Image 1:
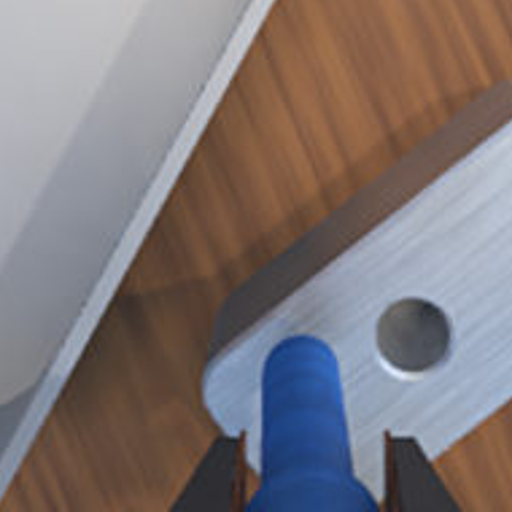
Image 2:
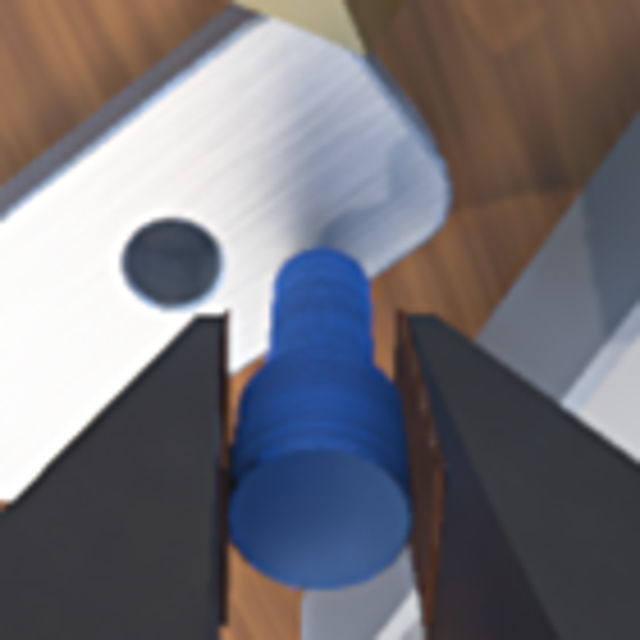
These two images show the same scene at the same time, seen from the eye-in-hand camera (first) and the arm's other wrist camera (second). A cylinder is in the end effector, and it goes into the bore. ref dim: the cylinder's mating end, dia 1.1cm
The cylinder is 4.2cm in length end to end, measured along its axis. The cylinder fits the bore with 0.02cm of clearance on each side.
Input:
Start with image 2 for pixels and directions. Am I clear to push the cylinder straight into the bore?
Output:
No. Swing the cylinder's rear end 3.5 degrees right, pivoting on its tip. Shift the cylinder 17.0 mm left. Then guide it straight in.
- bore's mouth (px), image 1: (413, 338)
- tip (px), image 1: (300, 374)
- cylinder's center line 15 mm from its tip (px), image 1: (305, 457)
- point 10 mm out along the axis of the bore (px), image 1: (423, 386)
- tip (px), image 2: (321, 291)
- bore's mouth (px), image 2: (172, 265)
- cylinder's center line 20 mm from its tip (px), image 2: (320, 384)
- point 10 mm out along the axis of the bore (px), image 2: (168, 302)
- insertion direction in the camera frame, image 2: [0.00, -0.46, 0.89]
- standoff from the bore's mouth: 7.4 mm
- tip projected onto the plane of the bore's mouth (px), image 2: (317, 264)
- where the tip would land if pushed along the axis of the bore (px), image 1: (301, 339)
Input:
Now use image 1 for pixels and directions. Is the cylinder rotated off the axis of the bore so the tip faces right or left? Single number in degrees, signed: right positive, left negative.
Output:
-3.6
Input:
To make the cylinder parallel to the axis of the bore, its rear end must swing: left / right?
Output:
left
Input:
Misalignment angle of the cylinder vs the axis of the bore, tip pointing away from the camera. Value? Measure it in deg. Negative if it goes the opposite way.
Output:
1.4
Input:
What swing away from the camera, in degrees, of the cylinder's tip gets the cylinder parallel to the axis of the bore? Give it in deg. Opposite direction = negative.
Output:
-1.4
